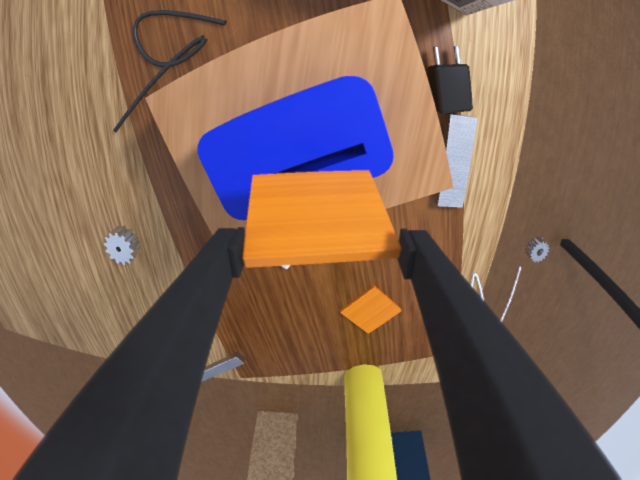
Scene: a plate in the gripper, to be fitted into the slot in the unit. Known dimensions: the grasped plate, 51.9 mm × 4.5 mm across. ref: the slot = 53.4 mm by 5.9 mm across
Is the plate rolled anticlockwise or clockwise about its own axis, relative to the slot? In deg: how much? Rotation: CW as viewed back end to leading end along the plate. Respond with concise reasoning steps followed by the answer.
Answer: Across its leading end, its midline runs from [253, 179] to [368, 174]
Matched to the slot, that would run from [258, 195] to [367, 157]
So it's rolled about 20° clockwise
Answer: clockwise, 20°

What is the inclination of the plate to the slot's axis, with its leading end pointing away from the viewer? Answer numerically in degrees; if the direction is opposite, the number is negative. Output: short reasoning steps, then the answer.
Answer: If it were straight, the plate would be seen about 18° from end-on
It's seen about 32° from end-on
Its back end leans 32 - 18 = 14° away from the viewer, so its leading end points toward the viewer
Answer: -14
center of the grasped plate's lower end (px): [311, 176]
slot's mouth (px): [313, 165]
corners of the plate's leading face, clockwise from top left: [252, 174], [369, 170], [368, 178], [253, 183]
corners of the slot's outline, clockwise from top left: [263, 177], [363, 142], [366, 153], [267, 187]
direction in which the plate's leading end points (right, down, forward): [-0.10, -0.68, 0.73]
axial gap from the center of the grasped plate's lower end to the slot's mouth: 18.3 mm
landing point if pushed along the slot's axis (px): [313, 165]
